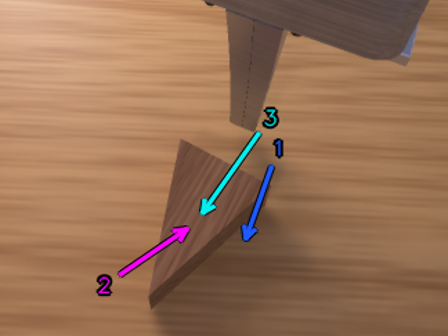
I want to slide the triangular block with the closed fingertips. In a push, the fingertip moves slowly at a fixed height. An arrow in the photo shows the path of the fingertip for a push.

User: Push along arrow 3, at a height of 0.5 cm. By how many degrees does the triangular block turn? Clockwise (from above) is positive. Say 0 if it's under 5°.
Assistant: 0
